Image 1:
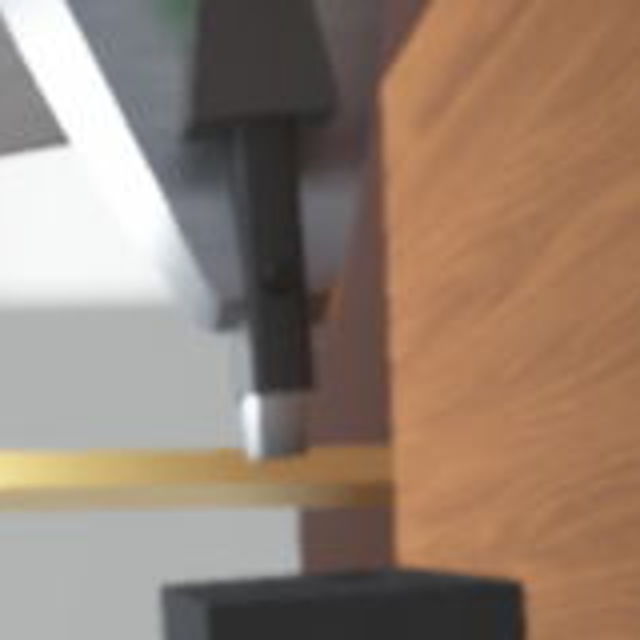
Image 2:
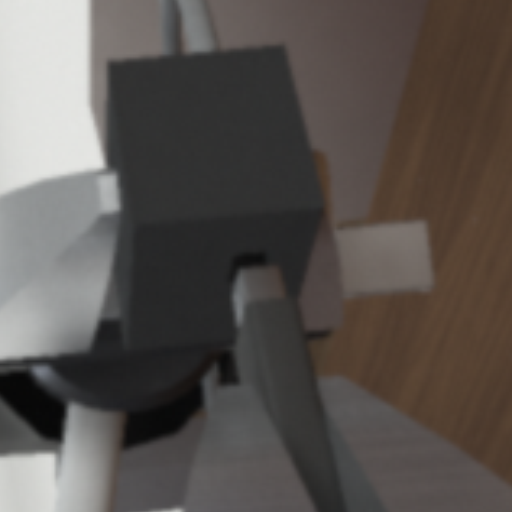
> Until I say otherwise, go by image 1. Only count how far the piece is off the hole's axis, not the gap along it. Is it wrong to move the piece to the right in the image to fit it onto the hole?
No
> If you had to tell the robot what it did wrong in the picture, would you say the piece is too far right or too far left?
I'd say it's too far left.
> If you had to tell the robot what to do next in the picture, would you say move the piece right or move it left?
I'd say move it right.
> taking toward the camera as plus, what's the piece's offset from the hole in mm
-12.3 mm
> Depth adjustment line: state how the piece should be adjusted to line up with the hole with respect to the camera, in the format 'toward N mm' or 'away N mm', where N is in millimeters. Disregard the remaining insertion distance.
toward 12.3 mm
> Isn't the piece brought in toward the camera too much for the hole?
No
